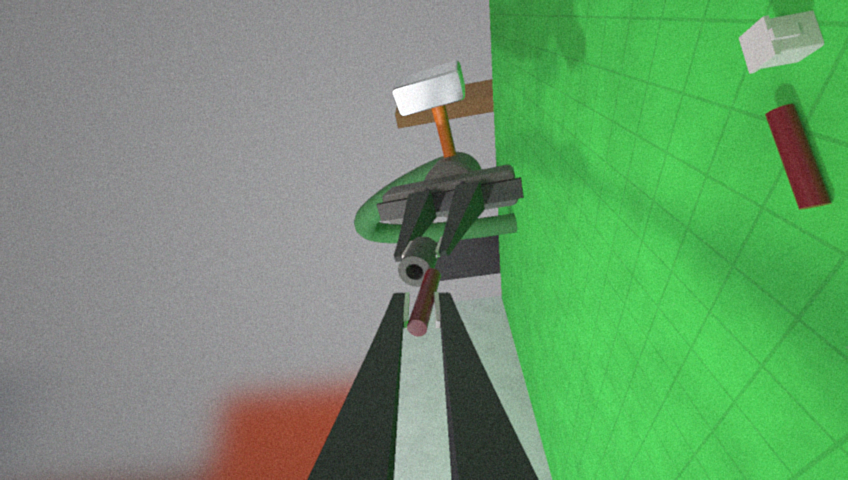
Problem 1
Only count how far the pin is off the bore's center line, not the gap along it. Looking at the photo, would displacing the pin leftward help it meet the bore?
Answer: Yes
